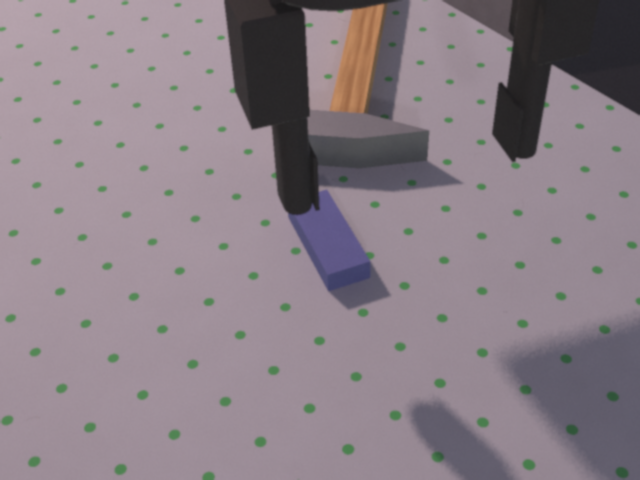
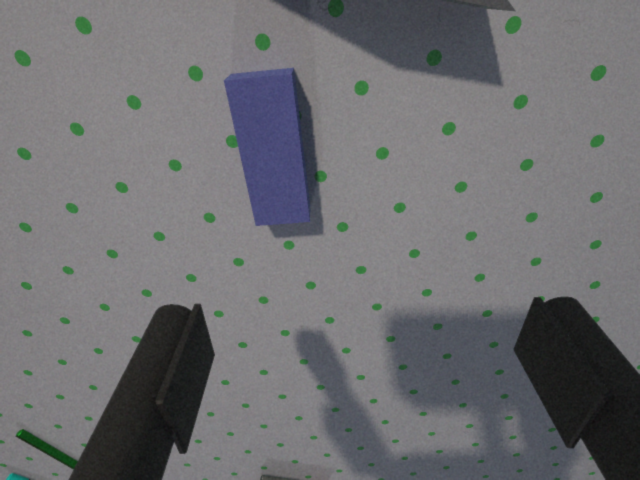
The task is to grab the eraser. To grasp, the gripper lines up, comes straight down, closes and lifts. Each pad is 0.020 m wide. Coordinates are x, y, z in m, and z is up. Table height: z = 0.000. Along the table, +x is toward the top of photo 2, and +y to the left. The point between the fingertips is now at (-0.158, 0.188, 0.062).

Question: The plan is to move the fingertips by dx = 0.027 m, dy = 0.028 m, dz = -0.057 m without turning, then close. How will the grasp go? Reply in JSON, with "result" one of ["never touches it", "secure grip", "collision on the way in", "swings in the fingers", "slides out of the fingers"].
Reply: {"result": "secure grip"}

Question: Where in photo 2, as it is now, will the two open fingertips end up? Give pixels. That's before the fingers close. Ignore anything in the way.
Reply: (157, 154) and (393, 148)
